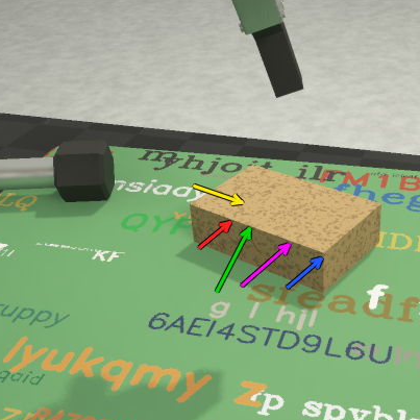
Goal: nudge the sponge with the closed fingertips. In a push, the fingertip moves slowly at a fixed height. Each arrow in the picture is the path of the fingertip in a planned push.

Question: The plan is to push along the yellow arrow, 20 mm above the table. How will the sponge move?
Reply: It slides along with almost no turn.
